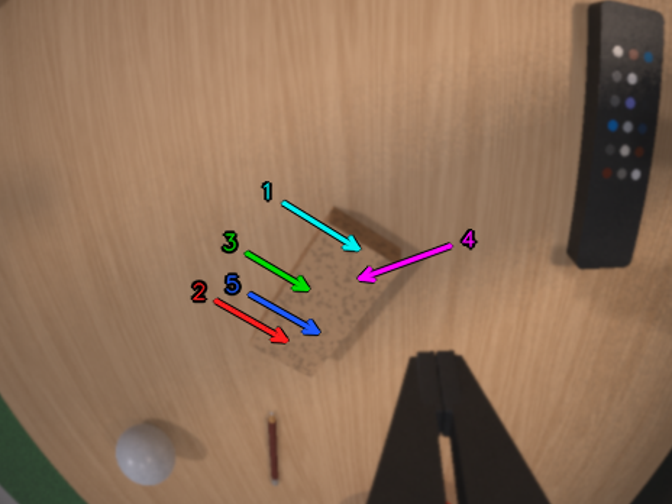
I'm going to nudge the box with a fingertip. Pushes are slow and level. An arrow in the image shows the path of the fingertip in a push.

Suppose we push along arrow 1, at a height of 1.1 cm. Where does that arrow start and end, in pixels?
From [284, 203] to [357, 248]

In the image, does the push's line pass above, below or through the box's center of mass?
Above it

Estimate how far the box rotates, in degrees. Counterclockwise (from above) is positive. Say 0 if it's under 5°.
-28
